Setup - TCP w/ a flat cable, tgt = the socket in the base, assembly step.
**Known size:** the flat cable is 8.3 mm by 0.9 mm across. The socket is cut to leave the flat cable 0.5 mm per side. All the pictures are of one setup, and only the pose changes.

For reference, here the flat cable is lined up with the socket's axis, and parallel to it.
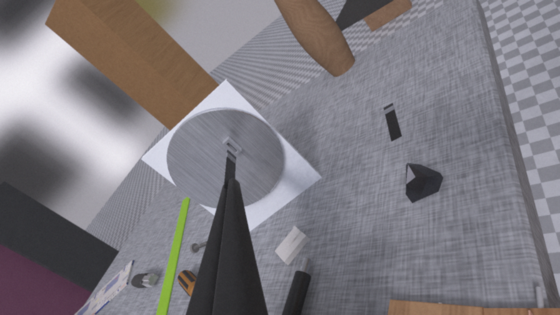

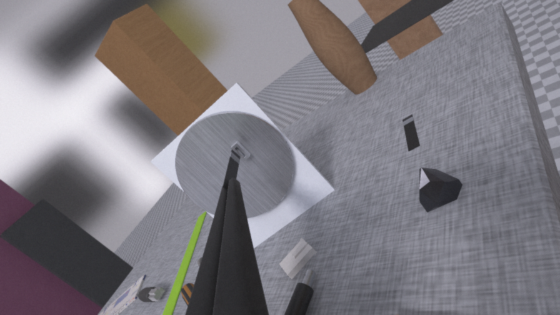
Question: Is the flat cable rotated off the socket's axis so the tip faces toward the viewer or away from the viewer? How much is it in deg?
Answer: 5° toward
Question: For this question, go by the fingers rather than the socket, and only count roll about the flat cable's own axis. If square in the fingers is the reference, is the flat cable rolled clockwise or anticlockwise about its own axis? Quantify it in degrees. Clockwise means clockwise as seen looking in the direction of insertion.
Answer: 1° anticlockwise

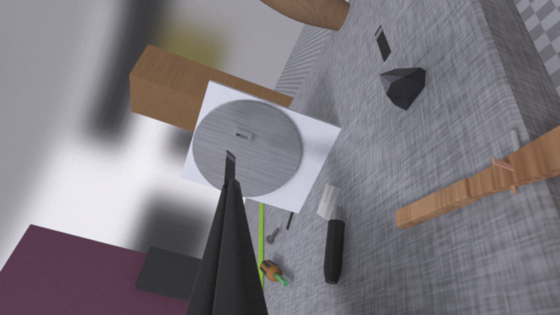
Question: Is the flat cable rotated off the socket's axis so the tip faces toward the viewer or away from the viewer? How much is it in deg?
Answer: 1° toward
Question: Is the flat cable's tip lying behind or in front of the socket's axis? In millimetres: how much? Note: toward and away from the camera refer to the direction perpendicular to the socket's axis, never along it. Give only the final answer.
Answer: 2.1 mm behind
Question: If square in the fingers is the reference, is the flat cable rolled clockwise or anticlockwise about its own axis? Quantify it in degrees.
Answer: 2° anticlockwise

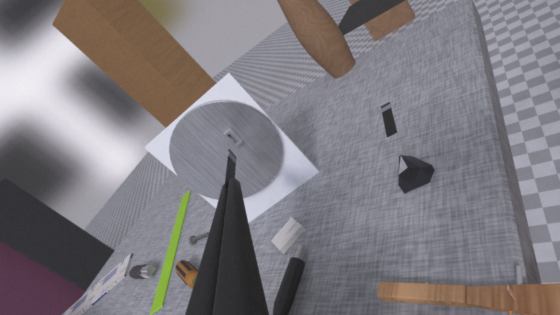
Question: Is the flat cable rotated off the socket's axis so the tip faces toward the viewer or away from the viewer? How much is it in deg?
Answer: 2° toward
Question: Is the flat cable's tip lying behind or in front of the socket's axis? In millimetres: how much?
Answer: 1.6 mm behind
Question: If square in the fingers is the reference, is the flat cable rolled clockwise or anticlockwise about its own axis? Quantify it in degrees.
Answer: 8° clockwise

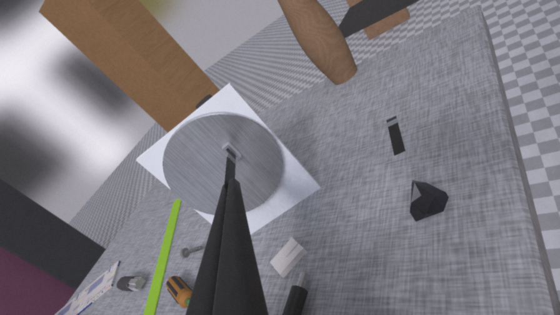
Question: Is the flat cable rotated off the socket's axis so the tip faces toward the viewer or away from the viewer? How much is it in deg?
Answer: 0°
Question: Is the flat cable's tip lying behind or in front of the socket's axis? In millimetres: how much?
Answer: 0.2 mm in front
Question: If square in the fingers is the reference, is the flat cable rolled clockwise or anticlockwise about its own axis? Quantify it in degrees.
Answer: 3° clockwise

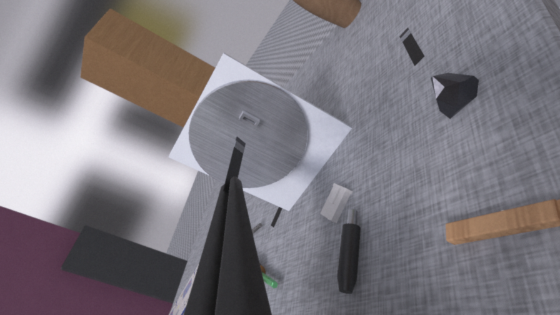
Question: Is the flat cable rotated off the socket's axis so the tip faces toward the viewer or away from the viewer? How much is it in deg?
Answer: 17° toward
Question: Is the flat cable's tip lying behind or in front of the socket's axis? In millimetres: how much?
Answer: 9.1 mm behind
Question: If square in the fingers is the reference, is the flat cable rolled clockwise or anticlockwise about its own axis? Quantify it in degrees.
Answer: 1° anticlockwise

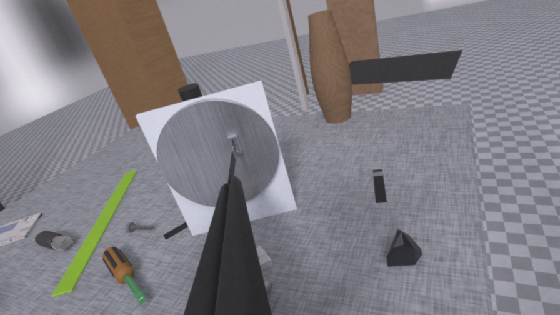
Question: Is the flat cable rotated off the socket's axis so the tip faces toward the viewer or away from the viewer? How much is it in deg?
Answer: 9° toward
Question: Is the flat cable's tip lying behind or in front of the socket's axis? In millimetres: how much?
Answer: 0.1 mm in front
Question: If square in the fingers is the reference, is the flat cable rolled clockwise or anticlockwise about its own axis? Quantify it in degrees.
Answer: 30° clockwise

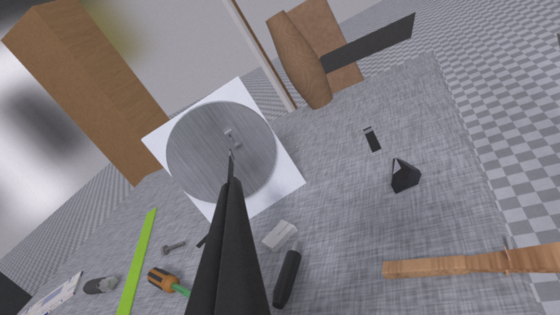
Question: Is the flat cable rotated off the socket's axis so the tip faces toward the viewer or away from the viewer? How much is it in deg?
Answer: 8° toward
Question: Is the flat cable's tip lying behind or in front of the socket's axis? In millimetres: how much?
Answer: 1.1 mm behind
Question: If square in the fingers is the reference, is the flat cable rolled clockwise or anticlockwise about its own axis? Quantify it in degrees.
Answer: 26° clockwise
